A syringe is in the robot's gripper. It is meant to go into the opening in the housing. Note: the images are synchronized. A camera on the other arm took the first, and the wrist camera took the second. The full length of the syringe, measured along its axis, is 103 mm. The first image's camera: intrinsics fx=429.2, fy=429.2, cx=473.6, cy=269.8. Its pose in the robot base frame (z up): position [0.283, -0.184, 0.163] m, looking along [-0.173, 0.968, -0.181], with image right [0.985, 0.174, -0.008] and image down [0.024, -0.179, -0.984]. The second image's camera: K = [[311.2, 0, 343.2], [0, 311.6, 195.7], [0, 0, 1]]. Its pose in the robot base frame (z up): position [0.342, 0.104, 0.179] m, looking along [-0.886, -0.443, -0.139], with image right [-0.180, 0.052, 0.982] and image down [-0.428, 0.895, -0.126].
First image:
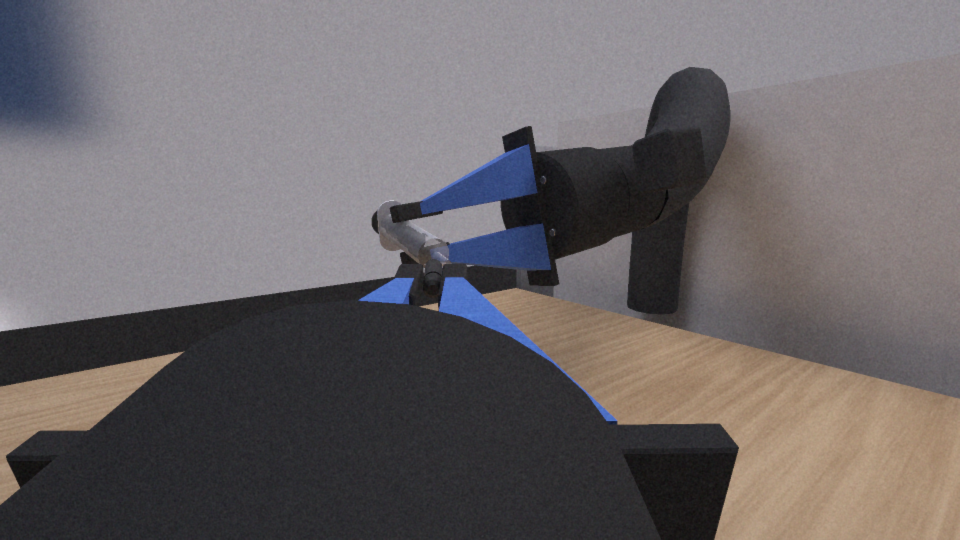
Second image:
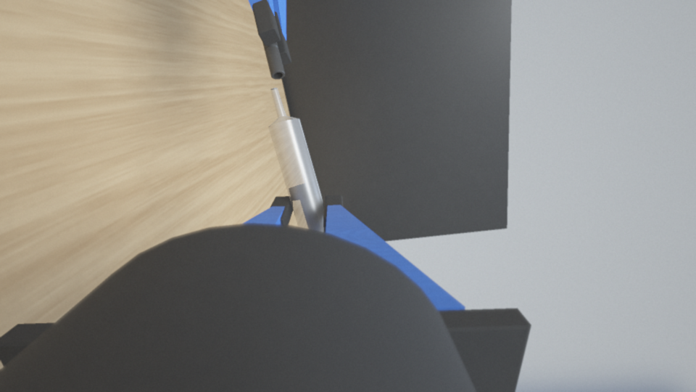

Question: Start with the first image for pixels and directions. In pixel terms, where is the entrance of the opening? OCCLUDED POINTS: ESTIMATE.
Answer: [433, 267]
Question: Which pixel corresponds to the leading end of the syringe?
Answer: [447, 263]
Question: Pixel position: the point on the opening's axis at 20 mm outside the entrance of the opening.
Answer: [434, 251]
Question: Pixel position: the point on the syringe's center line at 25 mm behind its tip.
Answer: [427, 250]
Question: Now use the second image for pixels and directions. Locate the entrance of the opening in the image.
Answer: [278, 75]
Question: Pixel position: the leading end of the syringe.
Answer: [273, 88]
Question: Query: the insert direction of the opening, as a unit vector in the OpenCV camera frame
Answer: [-0.27, -0.94, 0.23]
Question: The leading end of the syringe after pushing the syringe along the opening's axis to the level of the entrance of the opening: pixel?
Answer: [269, 70]
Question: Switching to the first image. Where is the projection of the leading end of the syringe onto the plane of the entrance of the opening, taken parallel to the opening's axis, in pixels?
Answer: [447, 272]
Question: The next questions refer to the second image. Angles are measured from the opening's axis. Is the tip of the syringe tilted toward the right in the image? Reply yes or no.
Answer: no
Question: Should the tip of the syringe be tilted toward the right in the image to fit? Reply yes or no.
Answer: yes
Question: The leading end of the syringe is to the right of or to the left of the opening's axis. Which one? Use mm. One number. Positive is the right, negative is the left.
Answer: -4
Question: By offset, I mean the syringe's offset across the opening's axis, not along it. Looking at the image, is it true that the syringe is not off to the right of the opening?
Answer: Yes
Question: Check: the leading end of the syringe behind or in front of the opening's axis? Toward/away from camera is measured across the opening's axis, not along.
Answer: In front
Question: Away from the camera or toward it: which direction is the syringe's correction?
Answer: Away from the camera.
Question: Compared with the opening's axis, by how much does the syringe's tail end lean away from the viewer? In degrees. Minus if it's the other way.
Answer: +21.6
